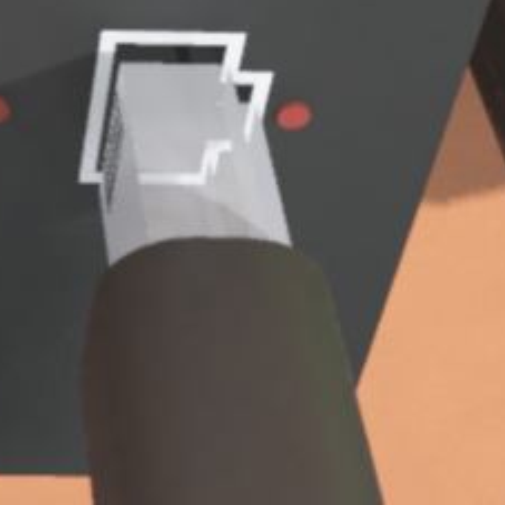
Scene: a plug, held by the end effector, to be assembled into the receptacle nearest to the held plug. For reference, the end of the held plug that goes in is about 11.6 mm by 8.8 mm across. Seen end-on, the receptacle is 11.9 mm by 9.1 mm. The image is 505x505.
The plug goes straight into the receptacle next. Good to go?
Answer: Yes. It's lined up and straight, so push it straight in.
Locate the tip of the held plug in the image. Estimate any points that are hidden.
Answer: (161, 126)
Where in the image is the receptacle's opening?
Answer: (159, 110)
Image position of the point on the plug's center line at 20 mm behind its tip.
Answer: (212, 409)
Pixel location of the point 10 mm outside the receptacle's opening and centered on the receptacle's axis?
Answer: (181, 236)
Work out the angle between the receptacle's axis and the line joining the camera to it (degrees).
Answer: 48°
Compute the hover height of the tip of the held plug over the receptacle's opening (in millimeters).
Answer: 1.4 mm
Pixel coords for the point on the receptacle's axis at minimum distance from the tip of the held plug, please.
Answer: (161, 126)
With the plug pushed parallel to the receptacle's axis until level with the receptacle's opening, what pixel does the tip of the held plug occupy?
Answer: (159, 110)
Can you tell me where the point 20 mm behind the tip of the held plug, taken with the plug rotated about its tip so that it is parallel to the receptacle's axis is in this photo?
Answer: (212, 407)
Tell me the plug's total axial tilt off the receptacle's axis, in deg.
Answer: 0°
